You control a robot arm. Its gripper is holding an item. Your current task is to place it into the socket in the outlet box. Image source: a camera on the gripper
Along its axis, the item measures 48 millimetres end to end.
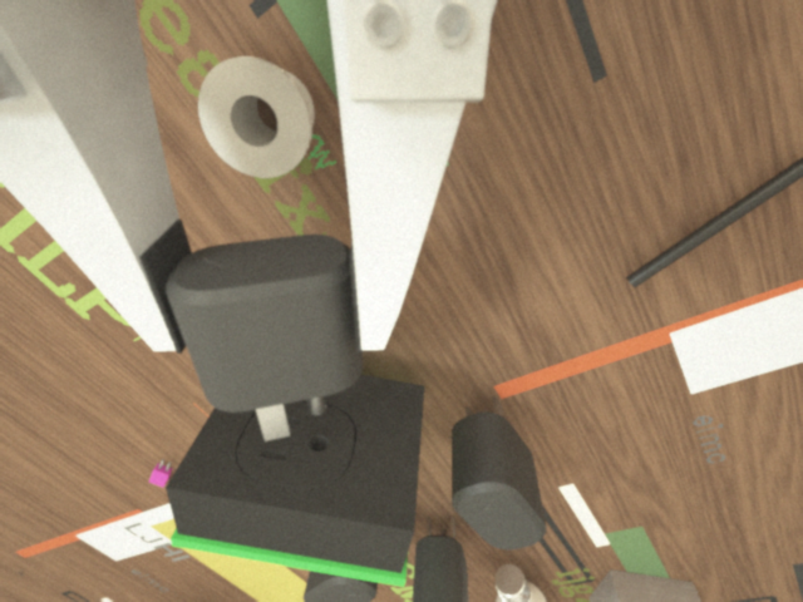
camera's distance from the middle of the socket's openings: 13.6 cm
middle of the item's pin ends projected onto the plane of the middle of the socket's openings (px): x=295, y=443
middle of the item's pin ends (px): x=296, y=414
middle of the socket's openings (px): x=298, y=439
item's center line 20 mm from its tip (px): x=284, y=359
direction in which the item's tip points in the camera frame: [0.00, 0.82, 0.57]
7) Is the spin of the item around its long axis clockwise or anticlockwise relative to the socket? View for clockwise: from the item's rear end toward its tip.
anticlockwise
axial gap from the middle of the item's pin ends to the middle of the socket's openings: 12.5 mm
